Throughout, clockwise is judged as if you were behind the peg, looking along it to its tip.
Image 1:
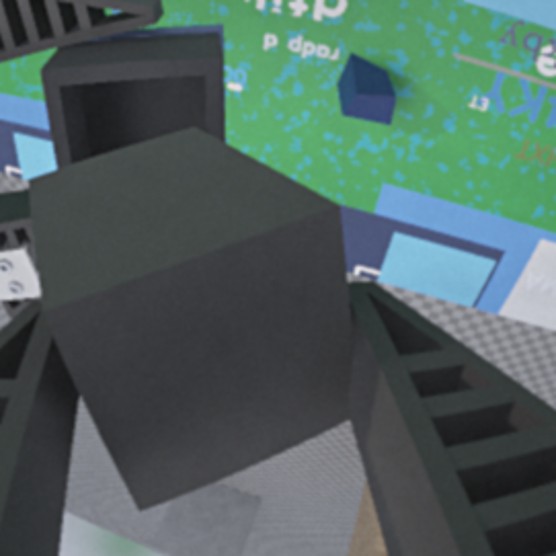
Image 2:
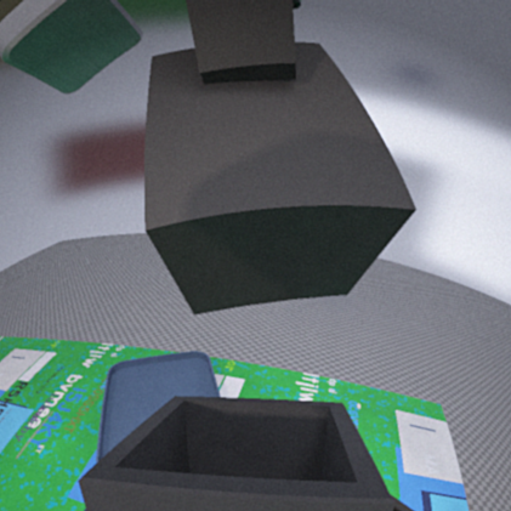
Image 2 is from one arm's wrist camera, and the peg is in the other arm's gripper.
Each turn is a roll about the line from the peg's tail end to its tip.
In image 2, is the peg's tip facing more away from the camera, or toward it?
Toward

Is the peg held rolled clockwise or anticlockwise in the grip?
Anticlockwise
